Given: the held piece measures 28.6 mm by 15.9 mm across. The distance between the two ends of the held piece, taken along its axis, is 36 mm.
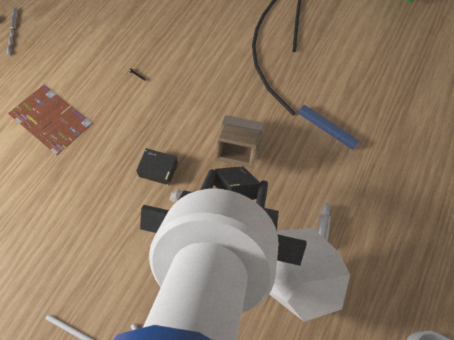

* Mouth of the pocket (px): (235, 153)
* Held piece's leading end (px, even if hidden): (228, 174)
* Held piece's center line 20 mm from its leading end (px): (237, 184)
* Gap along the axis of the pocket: 38.9 mm
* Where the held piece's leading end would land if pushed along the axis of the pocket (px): (235, 153)
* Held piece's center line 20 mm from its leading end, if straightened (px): (224, 187)

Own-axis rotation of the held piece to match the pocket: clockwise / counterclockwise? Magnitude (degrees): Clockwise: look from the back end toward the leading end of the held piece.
0°

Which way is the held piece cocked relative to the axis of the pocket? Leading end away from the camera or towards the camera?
Away

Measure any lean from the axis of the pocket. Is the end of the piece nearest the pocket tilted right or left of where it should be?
left

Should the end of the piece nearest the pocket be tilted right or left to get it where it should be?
right
